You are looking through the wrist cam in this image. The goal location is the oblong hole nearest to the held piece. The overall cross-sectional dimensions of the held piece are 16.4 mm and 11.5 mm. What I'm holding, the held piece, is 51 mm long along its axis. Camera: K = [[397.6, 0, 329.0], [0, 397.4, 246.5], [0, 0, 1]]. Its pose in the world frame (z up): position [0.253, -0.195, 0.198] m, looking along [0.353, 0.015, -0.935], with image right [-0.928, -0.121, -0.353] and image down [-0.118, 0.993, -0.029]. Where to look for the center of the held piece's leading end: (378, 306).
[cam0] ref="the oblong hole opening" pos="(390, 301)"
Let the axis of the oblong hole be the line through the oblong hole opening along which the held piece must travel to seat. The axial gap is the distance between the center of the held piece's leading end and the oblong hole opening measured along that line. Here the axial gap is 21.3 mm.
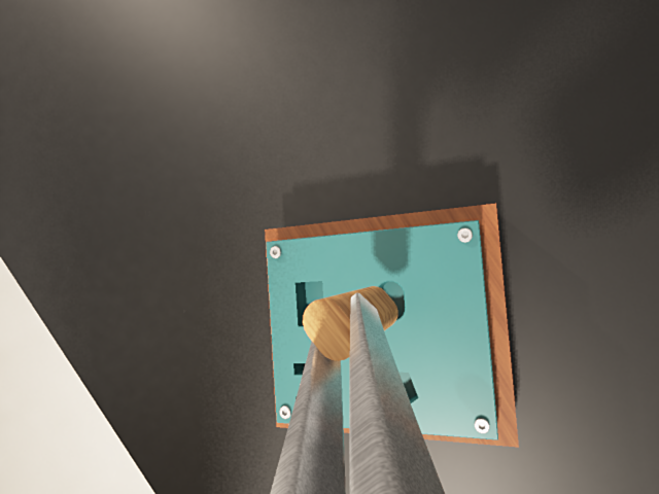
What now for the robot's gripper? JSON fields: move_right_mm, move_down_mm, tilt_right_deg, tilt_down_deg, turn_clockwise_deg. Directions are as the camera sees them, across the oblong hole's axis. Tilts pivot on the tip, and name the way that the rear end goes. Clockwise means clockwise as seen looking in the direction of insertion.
{"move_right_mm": 0.0, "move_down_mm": 0.0, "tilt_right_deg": 0, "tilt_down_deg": 0, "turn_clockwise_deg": 37}
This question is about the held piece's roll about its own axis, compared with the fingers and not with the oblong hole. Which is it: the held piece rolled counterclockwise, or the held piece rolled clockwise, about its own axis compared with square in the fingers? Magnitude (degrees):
0 degrees
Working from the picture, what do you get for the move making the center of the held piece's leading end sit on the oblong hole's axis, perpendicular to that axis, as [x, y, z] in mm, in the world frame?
[0.0, 0.0, 0.0]
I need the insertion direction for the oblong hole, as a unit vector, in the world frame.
[0.00, 0.00, -1.00]
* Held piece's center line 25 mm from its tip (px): (358, 315)
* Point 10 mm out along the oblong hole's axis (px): (384, 303)
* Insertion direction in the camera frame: [0.35, 0.03, 0.94]
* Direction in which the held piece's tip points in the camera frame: [0.35, 0.03, 0.94]
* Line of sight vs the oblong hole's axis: 13 degrees
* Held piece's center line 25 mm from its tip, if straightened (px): (358, 315)
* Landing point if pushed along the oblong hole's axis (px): (390, 301)
